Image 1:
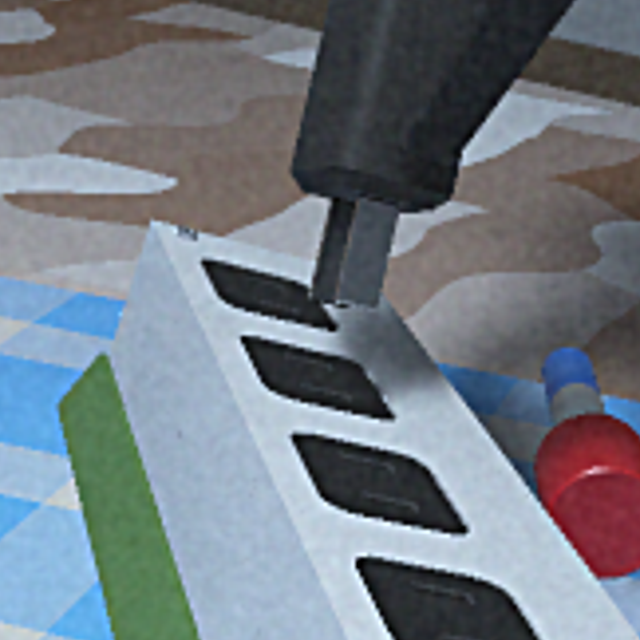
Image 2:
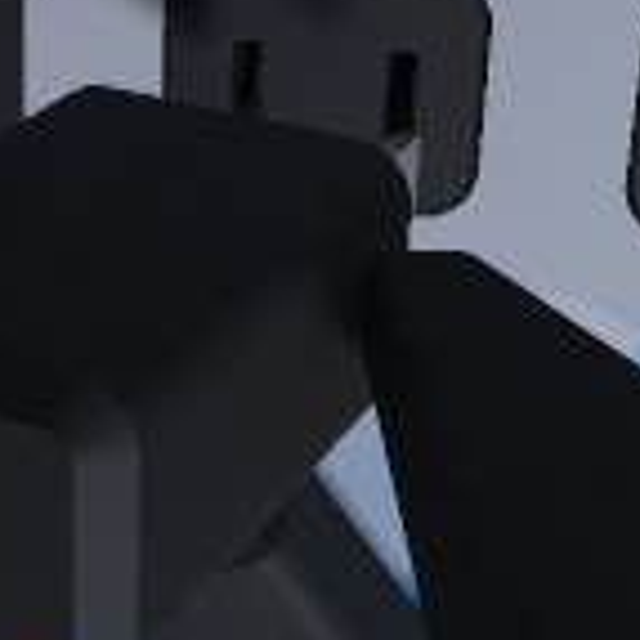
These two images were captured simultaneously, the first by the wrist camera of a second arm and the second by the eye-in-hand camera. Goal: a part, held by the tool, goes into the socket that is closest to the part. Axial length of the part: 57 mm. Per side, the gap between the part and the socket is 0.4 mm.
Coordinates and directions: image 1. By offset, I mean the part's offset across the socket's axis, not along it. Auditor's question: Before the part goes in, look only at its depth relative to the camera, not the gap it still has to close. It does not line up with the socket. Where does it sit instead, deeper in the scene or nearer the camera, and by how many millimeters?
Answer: Nearer the camera, 2 mm
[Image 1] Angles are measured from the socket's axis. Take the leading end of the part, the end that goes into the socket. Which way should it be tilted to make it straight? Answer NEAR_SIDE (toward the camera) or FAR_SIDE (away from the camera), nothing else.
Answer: FAR_SIDE
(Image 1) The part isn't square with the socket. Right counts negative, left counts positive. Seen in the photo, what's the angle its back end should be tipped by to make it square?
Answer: -6.0°
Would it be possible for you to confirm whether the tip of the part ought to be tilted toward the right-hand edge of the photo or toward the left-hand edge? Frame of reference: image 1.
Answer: It ought to be tilted toward the left-hand edge.
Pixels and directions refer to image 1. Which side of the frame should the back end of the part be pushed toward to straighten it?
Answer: Right
